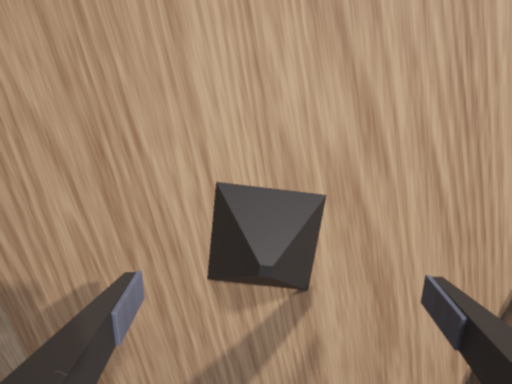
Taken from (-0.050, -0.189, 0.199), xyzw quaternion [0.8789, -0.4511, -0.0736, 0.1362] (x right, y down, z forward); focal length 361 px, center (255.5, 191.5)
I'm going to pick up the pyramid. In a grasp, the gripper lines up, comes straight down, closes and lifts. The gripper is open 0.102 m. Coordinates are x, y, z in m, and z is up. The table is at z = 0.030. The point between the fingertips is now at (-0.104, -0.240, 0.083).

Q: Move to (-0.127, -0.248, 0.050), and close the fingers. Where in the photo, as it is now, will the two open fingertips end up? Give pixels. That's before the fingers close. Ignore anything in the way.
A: (155, 289) and (370, 292)

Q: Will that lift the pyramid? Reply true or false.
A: false
